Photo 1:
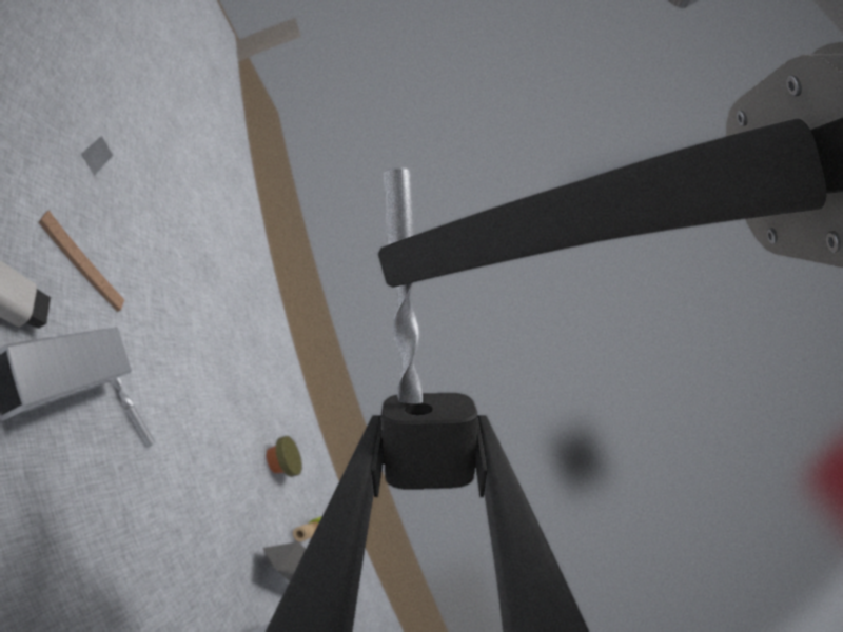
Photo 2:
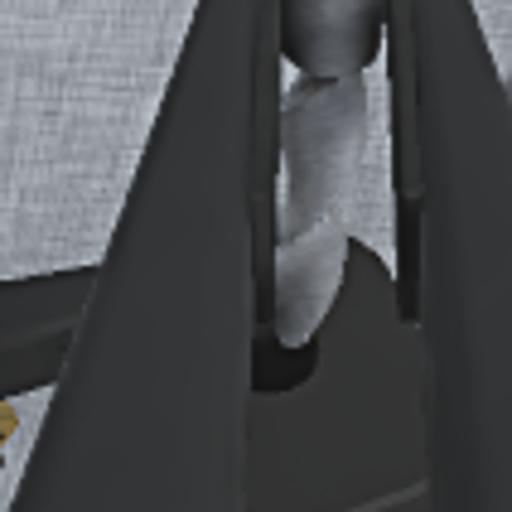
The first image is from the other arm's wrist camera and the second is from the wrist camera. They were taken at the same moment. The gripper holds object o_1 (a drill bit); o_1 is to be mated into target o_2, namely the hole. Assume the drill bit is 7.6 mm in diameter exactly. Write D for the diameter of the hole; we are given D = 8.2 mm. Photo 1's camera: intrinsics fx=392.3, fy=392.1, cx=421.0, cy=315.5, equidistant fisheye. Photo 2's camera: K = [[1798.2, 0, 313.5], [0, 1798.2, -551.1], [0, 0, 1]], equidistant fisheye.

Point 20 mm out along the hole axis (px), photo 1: (417, 343)
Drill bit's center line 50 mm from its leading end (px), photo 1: (399, 232)
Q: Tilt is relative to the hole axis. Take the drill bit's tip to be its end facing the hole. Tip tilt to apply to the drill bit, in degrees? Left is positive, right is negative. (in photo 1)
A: +3°
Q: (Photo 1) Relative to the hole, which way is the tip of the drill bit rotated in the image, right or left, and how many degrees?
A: Right, 3 degrees
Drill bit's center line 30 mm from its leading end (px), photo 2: (319, 108)
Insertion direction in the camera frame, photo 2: [-0.02, 0.82, 0.58]
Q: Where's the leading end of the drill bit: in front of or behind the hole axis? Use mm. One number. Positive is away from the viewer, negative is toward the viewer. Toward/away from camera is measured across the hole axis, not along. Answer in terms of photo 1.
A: 2.9
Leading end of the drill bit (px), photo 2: (291, 312)
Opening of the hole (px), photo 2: (269, 350)
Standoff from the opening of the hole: 1.2 mm
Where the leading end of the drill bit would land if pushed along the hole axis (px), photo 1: (410, 405)
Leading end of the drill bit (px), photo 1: (410, 401)
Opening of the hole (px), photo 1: (418, 408)
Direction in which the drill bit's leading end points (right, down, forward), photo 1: [0.06, 0.99, 0.11]
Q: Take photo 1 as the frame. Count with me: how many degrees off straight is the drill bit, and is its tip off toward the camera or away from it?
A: 5 degrees, toward the camera.
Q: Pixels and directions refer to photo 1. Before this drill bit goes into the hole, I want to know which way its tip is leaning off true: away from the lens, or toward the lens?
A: Toward the lens
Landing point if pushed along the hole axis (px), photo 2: (291, 318)
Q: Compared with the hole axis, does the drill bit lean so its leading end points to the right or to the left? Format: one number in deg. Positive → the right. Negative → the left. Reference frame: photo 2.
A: -3
